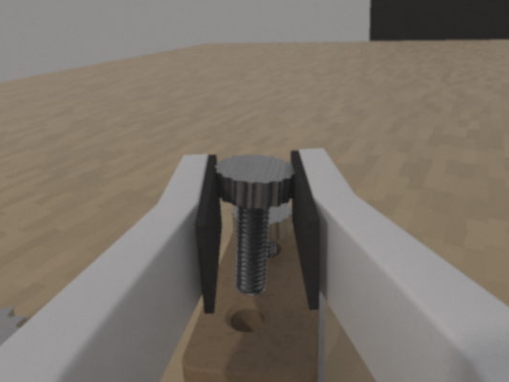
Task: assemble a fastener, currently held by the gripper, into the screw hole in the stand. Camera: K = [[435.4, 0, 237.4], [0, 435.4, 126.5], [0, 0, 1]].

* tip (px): [250, 287]
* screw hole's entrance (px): [247, 316]
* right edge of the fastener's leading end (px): [265, 287]
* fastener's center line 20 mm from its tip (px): [253, 214]
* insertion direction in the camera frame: [0.06, 0.96, 0.27]
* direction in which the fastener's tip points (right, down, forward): [-0.03, 0.97, 0.26]
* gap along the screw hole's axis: 0.8 cm
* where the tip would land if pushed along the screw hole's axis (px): [251, 314]
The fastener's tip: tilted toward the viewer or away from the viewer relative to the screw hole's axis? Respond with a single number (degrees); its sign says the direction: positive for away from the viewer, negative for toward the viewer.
-1
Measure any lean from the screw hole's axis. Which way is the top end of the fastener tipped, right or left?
It's tipped right.
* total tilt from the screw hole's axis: 5 degrees
